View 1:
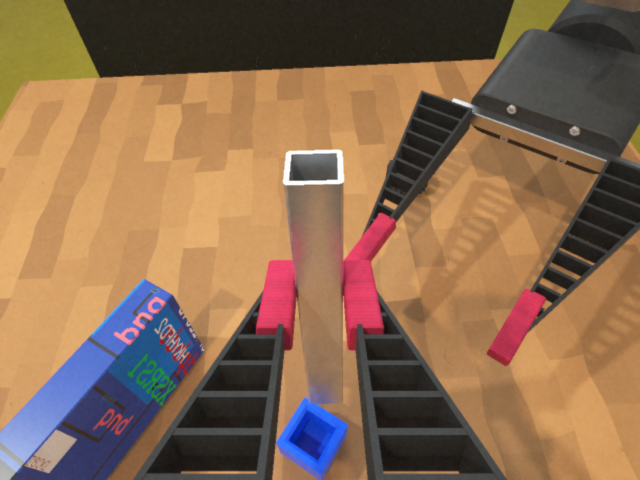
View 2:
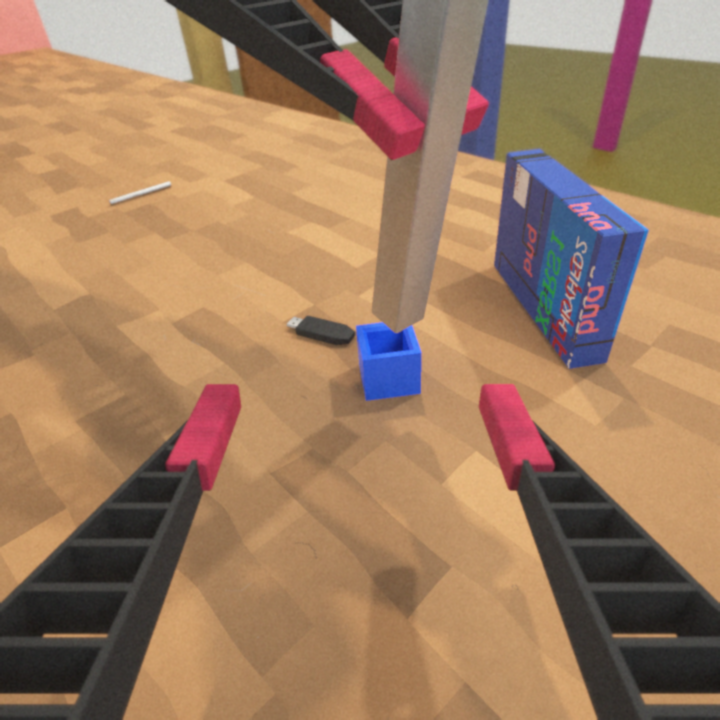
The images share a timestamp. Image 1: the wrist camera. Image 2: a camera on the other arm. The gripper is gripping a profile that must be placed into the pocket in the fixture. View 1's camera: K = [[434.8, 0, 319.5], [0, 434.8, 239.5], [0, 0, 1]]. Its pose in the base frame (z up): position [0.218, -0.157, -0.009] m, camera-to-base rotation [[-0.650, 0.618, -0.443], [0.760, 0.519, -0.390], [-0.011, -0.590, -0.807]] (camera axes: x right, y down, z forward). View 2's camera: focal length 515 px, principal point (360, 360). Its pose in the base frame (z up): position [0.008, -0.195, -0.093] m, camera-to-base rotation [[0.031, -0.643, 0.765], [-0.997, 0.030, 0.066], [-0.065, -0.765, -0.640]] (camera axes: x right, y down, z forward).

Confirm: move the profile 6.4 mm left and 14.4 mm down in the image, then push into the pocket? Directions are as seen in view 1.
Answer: No. Tilt the profile's top 10 deg down in the image, pivoting on its bottom. Twist it 32 deg clockwise, as seen from its top. Then make that move, and guide it straight in.
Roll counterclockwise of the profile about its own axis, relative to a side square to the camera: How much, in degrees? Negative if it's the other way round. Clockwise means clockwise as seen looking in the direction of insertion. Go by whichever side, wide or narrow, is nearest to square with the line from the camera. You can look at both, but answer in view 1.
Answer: -3
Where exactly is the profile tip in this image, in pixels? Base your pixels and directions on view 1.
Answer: (325, 387)
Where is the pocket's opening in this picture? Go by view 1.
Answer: (312, 433)
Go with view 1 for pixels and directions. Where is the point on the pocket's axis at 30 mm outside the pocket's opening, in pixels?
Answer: (310, 417)
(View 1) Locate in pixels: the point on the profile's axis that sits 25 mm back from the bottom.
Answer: (324, 358)
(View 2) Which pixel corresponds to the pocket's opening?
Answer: (387, 338)
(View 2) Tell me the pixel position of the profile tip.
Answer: (397, 314)
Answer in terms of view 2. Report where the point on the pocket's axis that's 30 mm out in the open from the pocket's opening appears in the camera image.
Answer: (385, 278)
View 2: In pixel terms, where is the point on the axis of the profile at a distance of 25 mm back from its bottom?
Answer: (405, 260)
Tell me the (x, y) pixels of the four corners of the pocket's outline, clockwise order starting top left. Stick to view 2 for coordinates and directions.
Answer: (366, 329), (402, 325), (409, 347), (371, 352)
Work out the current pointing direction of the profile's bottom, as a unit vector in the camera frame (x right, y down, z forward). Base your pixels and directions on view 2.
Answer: [-0.06, 0.68, 0.73]
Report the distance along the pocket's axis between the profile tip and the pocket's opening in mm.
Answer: 23.0 mm
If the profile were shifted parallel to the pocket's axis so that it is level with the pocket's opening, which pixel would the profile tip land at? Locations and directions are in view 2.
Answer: (398, 360)
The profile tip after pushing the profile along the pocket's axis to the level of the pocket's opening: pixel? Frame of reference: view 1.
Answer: (325, 402)
